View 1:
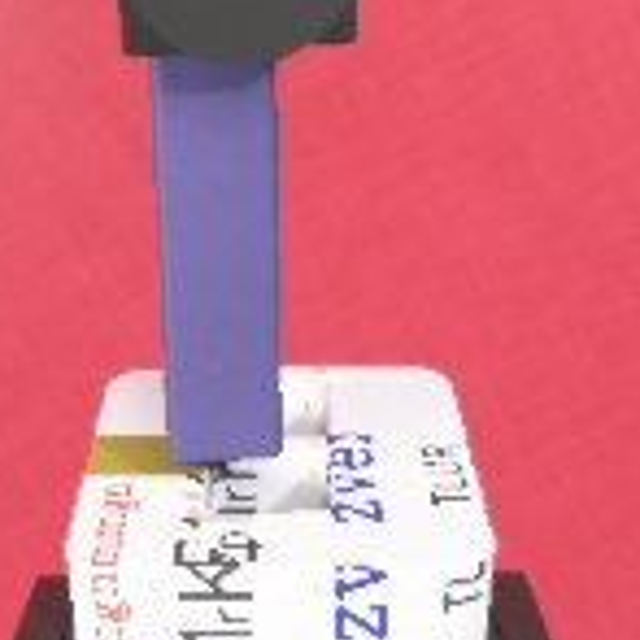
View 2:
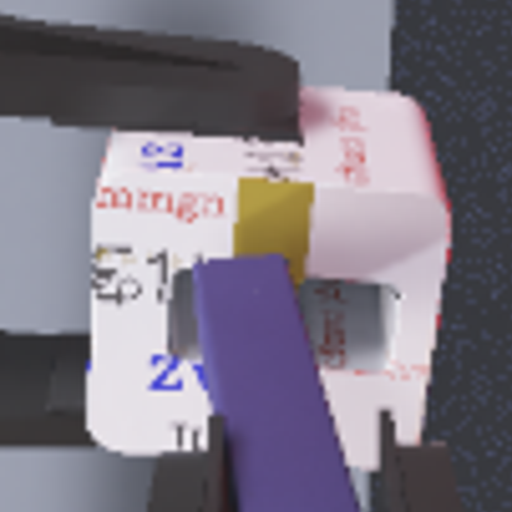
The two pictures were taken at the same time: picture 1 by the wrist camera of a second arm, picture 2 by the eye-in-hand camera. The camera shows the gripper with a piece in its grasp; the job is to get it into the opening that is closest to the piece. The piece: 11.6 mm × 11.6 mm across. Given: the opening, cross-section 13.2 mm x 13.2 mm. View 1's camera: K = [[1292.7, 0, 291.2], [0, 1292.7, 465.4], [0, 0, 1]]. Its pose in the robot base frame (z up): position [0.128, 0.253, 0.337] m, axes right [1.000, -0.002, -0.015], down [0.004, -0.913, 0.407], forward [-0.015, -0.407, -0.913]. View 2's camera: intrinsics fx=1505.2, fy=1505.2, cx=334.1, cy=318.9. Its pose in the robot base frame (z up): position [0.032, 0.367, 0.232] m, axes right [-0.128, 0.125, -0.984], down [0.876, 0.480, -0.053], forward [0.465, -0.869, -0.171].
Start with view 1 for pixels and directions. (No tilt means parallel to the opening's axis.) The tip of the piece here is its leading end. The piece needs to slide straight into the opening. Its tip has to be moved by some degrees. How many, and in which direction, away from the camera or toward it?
7 degrees, away from the camera.
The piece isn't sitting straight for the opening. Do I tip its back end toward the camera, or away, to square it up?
Toward
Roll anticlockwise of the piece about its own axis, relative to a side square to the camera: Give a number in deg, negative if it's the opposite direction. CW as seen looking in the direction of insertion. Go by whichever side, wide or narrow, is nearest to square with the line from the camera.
4
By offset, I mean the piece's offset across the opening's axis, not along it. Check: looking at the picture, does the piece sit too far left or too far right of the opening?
Too far left
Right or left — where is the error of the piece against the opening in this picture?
Left
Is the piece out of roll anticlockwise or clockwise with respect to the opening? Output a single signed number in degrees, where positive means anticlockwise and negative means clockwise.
7
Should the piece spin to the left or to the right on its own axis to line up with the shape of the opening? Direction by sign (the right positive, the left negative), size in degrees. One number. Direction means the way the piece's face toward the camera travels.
-7
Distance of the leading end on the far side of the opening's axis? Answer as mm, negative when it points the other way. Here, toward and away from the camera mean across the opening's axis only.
2.4
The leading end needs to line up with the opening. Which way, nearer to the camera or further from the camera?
nearer
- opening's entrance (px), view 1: (270, 479)
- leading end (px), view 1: (222, 442)
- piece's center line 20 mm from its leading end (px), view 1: (216, 256)
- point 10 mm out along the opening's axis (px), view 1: (269, 393)
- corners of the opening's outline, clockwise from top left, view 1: (210, 450), (330, 448), (335, 510), (204, 512)
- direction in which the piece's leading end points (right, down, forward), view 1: [0.01, 0.93, 0.37]
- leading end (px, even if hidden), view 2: (241, 296)
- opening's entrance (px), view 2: (221, 318)
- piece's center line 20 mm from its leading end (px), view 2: (259, 376)
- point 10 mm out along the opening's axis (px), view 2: (218, 356)
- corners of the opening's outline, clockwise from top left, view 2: (172, 268), (276, 276), (268, 365), (167, 358)
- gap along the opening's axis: 3.2 mm
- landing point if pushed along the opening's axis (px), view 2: (241, 285)
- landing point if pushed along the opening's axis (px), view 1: (223, 469)
